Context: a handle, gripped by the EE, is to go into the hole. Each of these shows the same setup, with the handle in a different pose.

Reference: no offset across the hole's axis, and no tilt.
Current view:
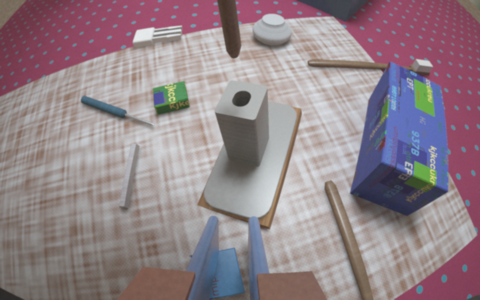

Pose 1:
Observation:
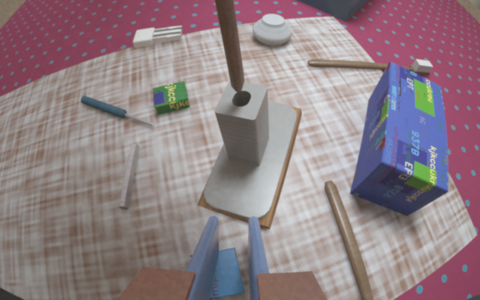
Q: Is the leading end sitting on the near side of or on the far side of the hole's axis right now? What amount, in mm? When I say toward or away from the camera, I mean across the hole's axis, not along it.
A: 1.5 mm to the near side
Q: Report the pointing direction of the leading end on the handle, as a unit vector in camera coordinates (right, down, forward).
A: [0.10, 0.55, 0.83]

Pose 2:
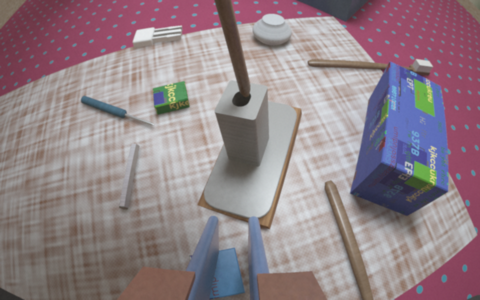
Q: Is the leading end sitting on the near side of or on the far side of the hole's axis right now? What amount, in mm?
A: 2.8 mm to the far side
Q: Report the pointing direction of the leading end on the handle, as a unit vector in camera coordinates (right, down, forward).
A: [0.17, 0.50, 0.85]

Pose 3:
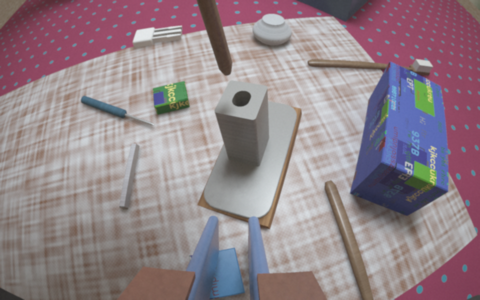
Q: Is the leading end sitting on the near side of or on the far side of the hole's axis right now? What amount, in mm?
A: 1.1 mm to the near side
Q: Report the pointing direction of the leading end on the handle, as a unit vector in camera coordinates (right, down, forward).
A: [0.18, 0.56, 0.81]

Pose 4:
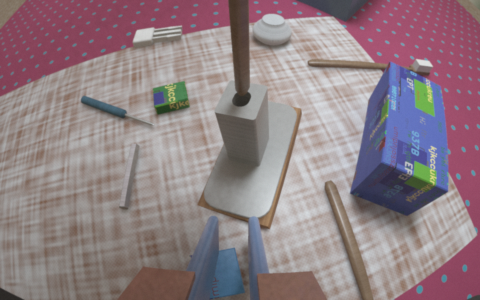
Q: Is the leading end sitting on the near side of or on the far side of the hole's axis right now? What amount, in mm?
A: 2.8 mm to the far side
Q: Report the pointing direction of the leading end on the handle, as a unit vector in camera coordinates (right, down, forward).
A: [0.03, 0.50, 0.87]

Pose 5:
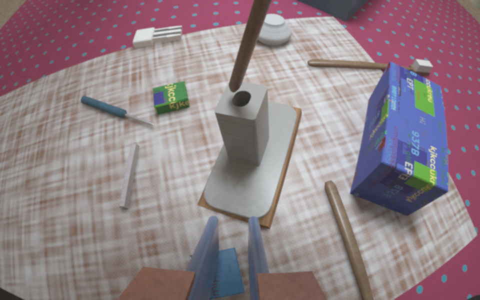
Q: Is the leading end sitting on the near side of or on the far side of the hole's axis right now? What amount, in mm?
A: 2.0 mm to the far side
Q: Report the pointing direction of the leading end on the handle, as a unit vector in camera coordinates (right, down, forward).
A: [-0.22, 0.44, 0.87]

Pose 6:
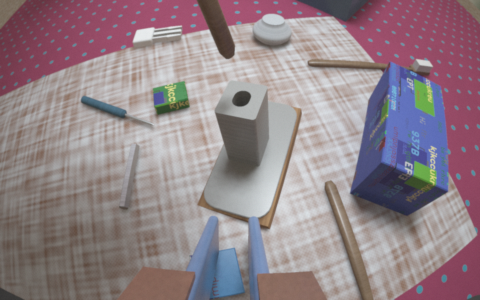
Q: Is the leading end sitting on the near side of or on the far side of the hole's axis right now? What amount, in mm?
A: 3.6 mm to the far side
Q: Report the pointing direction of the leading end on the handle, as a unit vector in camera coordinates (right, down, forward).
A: [0.28, 0.58, 0.77]

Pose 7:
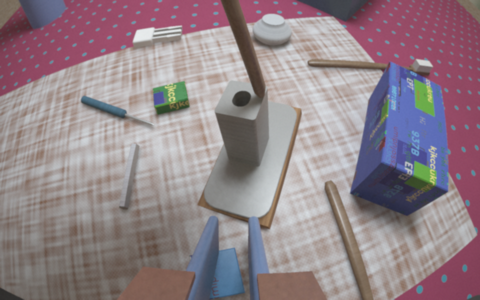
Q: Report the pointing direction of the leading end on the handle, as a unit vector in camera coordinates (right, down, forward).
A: [0.28, 0.57, 0.77]
